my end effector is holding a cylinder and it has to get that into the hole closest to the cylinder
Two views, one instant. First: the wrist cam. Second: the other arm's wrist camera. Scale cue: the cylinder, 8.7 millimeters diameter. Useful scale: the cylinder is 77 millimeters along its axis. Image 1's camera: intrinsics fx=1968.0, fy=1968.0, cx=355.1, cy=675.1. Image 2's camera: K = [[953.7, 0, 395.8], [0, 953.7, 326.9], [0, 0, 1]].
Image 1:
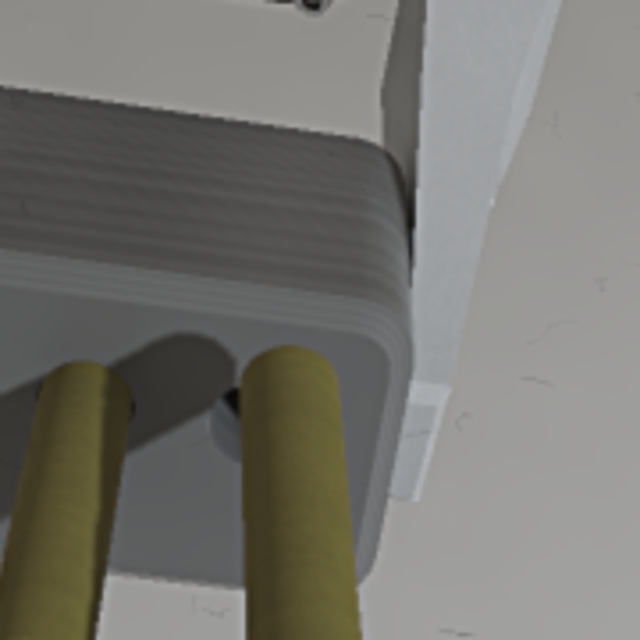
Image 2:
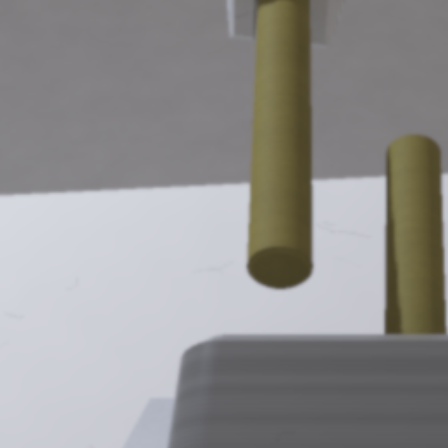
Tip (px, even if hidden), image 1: [288, 383]
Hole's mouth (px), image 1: [256, 425]
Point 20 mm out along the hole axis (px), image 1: [249, 548]
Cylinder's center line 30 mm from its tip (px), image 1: [302, 605]
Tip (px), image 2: [279, 271]
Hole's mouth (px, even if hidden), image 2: [296, 379]
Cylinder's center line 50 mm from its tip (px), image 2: [283, 34]
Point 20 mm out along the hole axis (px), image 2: [304, 261]
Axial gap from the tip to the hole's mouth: 9.9 mm
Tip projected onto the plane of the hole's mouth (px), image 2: [274, 335]
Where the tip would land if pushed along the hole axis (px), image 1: [290, 327]
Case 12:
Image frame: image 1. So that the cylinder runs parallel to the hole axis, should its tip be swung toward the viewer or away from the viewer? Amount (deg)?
Away, 3 degrees
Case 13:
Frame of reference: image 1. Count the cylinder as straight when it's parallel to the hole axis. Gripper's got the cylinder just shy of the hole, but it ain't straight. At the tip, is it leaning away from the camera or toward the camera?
Toward
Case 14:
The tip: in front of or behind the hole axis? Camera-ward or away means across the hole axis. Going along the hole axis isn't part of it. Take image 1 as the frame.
In front
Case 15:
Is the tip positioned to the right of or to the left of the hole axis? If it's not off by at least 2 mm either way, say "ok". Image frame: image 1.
Right
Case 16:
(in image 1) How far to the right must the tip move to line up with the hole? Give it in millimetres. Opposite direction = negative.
-2.7
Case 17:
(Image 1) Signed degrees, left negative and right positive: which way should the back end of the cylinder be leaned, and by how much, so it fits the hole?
-3°
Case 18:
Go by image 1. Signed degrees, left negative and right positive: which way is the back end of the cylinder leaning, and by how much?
+3°
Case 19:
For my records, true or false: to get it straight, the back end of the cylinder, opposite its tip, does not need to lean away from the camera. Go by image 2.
True
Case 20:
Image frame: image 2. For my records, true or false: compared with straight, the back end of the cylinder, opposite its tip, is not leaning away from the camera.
False
